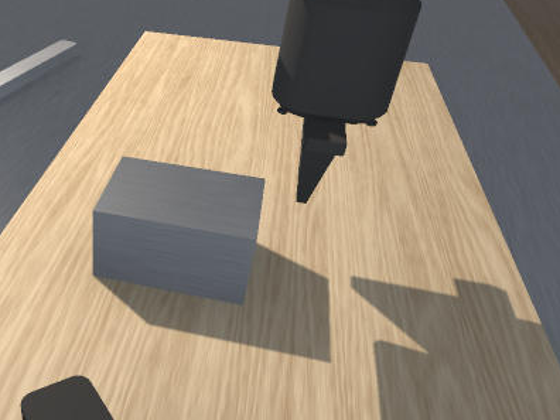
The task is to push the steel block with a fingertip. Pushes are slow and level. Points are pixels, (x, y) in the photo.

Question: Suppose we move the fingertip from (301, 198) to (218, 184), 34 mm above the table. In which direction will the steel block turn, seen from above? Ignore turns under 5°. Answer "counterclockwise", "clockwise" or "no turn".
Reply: counterclockwise
